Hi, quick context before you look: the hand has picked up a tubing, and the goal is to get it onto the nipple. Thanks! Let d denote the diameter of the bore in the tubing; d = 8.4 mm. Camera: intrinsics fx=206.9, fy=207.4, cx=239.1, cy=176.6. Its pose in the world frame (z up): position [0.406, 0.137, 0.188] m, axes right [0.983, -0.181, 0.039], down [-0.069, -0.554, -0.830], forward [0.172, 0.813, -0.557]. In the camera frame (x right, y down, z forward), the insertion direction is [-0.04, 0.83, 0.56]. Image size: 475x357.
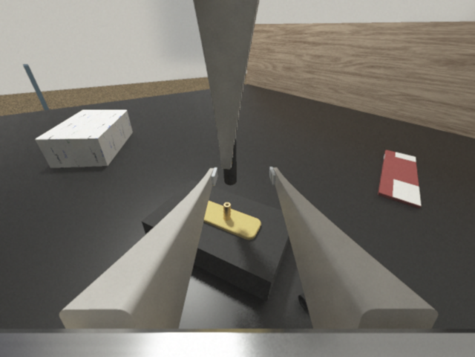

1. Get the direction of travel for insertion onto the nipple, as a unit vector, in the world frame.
[0.00, 0.00, -1.00]
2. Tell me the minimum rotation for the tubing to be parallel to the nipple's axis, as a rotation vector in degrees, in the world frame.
[-12, 5, 0]
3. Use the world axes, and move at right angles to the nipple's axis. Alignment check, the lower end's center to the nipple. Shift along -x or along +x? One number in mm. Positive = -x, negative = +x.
3.5
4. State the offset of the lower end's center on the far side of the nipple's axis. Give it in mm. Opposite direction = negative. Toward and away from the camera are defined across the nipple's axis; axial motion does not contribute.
3.6
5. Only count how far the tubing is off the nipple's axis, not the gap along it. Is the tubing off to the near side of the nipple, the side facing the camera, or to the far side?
far
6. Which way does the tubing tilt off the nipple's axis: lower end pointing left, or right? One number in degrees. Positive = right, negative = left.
3
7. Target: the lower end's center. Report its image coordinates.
[230, 180]
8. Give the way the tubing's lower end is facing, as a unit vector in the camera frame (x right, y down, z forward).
[0.00, 0.68, 0.73]
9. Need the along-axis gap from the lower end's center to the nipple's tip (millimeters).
25.9
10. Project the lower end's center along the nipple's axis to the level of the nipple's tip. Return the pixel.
[230, 202]
